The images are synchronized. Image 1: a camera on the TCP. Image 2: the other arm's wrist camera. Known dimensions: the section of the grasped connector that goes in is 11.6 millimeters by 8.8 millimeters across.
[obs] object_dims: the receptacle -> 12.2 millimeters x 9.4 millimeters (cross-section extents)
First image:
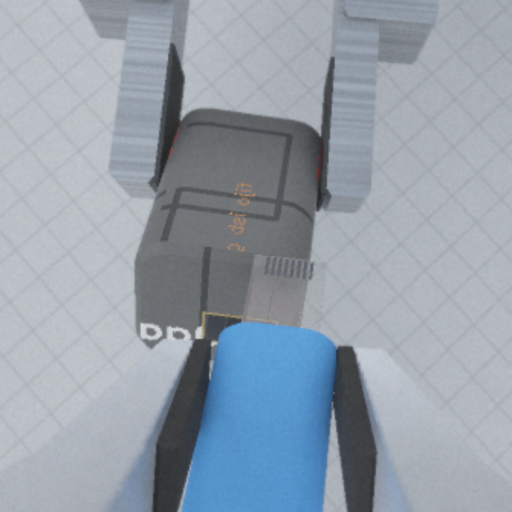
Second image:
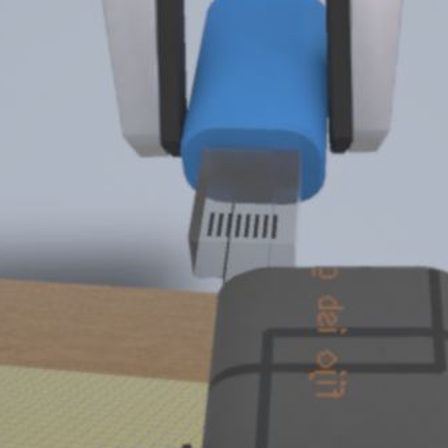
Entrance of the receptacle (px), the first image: (239, 331)
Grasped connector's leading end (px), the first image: (290, 270)
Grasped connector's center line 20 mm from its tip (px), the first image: (273, 379)
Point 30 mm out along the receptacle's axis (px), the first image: (208, 496)
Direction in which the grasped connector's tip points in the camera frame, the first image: [0.06, -0.66, 0.75]
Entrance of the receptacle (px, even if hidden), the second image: (313, 351)
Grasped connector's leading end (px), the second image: (242, 261)
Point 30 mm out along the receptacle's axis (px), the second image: (317, 177)
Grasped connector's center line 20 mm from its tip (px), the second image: (256, 140)
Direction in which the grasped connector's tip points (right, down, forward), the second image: [-0.05, 0.78, -0.62]
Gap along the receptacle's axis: 0 mm
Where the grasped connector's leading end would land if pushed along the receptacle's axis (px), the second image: (242, 264)
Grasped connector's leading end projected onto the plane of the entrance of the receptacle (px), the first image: (290, 268)
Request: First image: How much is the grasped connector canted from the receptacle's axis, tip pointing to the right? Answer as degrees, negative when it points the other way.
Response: 1
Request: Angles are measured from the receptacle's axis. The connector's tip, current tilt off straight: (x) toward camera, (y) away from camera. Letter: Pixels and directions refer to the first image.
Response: x
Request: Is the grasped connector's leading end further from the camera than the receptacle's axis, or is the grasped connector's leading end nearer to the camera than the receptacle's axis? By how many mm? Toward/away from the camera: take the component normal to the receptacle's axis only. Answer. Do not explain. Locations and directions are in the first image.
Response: 18 mm nearer
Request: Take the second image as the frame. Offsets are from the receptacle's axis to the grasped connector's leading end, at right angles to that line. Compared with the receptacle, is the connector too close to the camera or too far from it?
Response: Too close
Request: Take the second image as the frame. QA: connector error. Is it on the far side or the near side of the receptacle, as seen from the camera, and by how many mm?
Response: Near side, 17 mm
